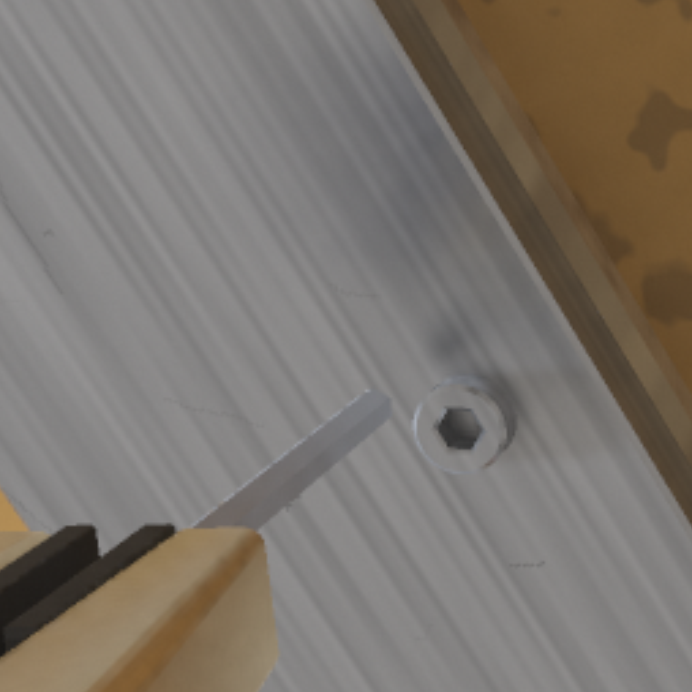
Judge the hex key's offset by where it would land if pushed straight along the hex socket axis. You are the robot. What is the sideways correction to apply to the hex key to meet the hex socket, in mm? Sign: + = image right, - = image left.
+4.9 mm

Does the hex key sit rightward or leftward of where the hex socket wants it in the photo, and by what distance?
Leftward, 4.9 mm

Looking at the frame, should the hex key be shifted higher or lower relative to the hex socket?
Lower
